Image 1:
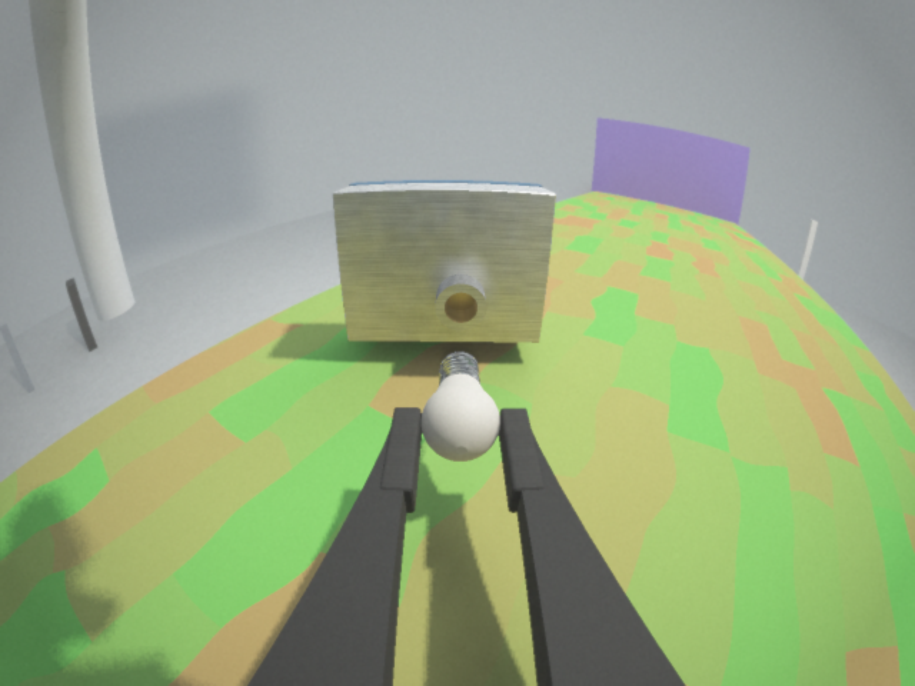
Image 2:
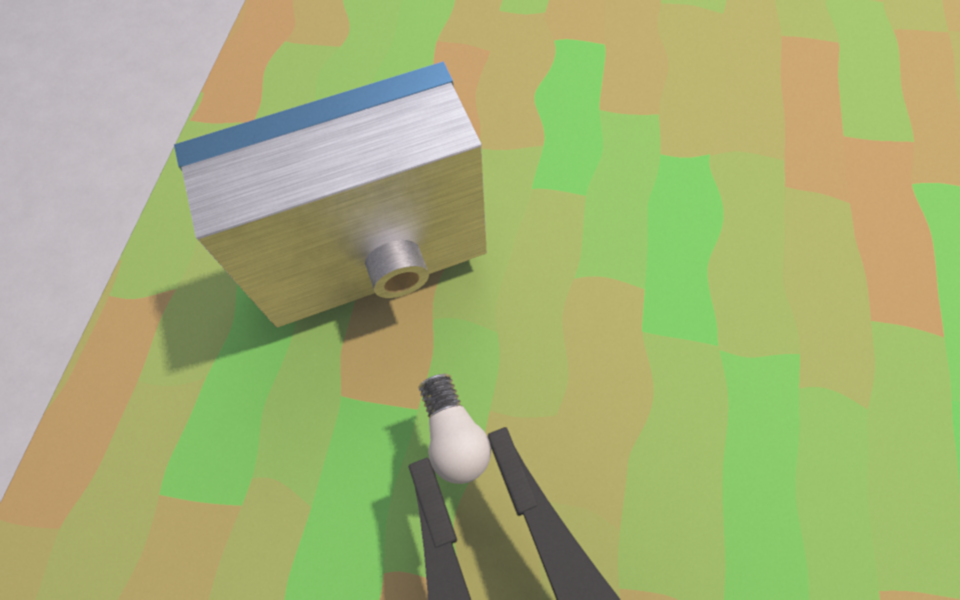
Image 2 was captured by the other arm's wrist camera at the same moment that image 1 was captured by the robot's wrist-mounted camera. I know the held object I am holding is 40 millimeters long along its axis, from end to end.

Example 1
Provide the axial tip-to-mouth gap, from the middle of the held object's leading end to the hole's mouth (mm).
44.1
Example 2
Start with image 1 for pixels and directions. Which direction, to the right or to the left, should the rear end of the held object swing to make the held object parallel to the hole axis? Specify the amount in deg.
0°
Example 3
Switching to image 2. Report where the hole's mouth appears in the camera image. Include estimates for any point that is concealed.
(401, 282)
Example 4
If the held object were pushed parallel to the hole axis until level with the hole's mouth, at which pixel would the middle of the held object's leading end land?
(400, 286)
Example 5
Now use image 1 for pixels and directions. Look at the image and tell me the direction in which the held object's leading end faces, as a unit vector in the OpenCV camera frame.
[-0.01, -0.50, 0.87]
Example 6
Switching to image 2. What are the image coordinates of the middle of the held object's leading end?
(434, 381)
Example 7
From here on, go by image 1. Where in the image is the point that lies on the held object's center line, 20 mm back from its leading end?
(460, 403)
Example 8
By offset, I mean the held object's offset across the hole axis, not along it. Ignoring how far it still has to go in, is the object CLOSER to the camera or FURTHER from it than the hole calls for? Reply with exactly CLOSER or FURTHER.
FURTHER
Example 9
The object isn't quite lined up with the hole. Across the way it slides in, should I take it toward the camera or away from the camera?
toward
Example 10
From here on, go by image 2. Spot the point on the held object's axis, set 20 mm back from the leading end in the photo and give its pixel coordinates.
(451, 429)
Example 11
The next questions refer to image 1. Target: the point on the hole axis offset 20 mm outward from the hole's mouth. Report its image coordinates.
(461, 328)
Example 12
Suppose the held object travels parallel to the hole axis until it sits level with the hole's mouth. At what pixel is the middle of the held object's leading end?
(458, 314)
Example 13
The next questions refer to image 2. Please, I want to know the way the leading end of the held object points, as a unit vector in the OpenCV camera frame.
[-0.36, -0.84, 0.41]
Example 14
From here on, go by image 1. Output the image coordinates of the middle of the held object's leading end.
(459, 367)
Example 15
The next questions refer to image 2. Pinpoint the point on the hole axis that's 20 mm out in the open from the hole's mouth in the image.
(417, 323)
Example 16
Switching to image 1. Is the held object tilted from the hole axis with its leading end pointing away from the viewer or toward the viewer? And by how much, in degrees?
0°
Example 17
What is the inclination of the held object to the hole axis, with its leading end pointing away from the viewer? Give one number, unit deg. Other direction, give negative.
0
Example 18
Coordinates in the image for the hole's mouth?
(461, 308)
